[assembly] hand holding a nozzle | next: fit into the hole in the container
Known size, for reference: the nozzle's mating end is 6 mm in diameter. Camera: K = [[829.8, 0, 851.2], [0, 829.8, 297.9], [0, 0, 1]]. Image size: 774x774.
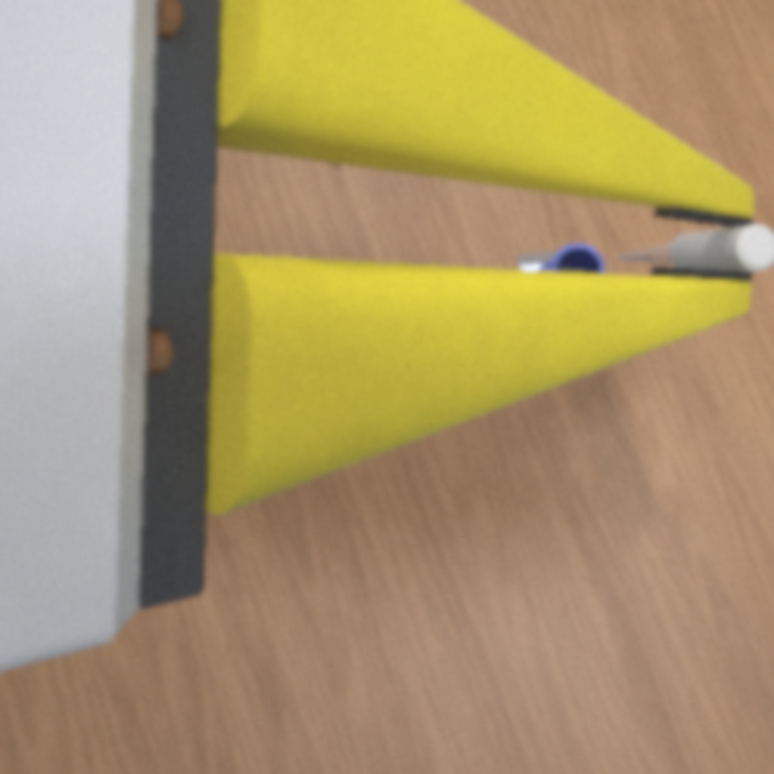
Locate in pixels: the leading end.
(621,257)
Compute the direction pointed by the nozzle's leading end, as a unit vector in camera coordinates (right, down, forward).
[-0.53, -0.02, 0.85]
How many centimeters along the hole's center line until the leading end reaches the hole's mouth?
Unclear from nearly end-on: probably 0.00 to 1.90 cm. A look from the side would settle it.
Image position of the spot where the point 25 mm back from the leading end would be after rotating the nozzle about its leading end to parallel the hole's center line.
(635,247)
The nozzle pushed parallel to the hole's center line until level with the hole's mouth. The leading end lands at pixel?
(618,259)
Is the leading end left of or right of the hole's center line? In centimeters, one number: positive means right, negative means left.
+1.14
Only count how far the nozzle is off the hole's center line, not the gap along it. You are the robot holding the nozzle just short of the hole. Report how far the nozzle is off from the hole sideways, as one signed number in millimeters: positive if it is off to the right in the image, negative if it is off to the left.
+11.4 mm
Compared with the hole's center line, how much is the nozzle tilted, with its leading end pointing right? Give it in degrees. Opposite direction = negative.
-8.2
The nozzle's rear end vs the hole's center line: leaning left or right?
Right
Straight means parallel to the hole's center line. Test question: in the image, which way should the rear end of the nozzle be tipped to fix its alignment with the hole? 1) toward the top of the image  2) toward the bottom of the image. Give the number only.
1
